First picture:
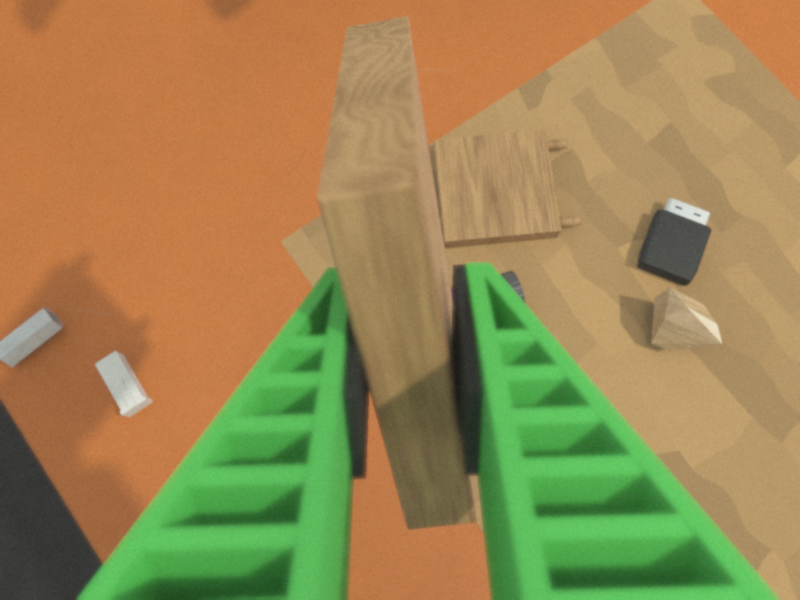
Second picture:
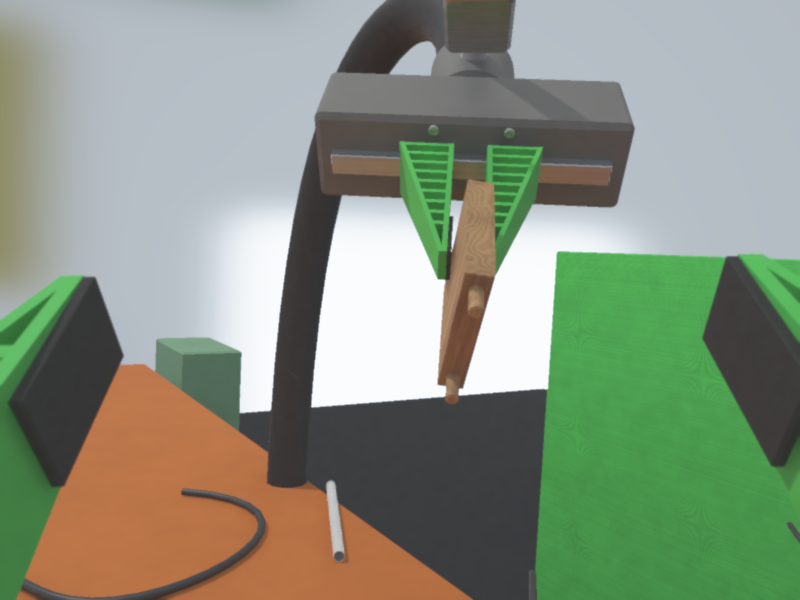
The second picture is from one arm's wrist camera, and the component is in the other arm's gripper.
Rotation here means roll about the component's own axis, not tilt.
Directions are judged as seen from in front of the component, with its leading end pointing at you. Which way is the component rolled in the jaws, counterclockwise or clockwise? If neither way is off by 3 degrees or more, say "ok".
Clockwise

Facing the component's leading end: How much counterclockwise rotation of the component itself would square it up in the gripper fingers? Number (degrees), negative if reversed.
8

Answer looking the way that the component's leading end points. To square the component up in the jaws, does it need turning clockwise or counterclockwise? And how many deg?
Clockwise, 8 degrees

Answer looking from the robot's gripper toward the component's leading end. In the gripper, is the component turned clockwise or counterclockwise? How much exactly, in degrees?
Counterclockwise, 8 degrees
